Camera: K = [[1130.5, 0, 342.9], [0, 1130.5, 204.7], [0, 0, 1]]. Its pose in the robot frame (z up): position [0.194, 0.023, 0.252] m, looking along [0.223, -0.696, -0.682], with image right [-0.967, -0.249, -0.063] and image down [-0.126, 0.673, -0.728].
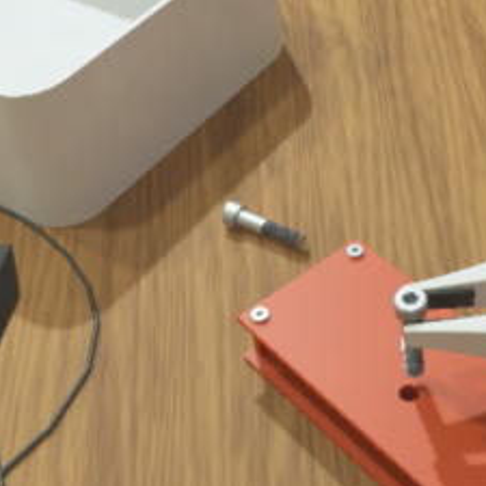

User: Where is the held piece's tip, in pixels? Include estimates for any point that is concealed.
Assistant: (414, 370)

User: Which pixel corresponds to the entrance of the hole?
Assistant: (409, 393)

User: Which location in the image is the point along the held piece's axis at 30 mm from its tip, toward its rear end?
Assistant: (410, 305)

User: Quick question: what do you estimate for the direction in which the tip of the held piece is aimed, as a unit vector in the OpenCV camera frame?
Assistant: [0.08, 0.70, 0.71]

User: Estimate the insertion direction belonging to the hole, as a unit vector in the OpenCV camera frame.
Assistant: [0.06, 0.73, 0.68]

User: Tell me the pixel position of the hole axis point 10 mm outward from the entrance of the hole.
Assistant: (408, 371)

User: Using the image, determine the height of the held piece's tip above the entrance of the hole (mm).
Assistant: 4.8 mm

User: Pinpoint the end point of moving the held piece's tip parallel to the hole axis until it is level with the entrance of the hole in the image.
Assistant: (414, 380)

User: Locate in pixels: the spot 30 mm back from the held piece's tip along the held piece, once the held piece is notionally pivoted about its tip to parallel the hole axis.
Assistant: (412, 302)

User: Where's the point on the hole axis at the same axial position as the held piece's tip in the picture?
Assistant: (408, 383)

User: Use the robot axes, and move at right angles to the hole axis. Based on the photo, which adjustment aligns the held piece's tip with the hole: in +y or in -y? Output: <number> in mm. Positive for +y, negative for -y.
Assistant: 5.0

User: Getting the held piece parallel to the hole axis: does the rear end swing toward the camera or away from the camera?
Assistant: away

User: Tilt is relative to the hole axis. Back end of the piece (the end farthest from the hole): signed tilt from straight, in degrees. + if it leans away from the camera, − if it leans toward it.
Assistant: -2.1°

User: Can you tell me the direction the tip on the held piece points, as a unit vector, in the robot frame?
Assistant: [-0.01, -0.04, -1.00]

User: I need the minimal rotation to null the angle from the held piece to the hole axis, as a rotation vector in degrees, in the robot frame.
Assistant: [2, 0, 0]

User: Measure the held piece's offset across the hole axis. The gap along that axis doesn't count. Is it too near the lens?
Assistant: No
